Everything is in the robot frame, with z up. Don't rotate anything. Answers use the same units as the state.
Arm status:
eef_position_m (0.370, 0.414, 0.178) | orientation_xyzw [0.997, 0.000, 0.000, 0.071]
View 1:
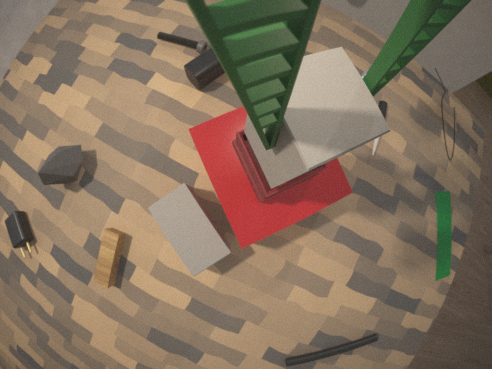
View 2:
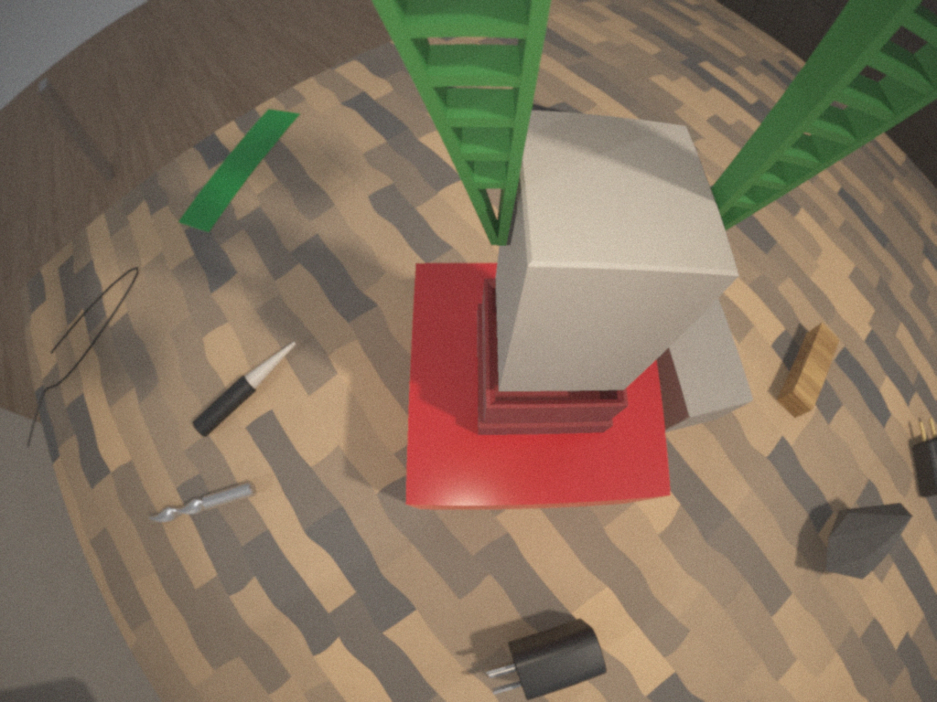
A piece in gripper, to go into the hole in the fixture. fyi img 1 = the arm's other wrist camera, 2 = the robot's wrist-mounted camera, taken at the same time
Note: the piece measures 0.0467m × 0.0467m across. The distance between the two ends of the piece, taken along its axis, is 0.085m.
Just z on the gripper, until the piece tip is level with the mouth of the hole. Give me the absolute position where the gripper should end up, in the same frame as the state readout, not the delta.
(0.370, 0.414, 0.171)

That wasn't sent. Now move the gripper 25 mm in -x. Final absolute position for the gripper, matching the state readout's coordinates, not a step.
(0.345, 0.414, 0.178)
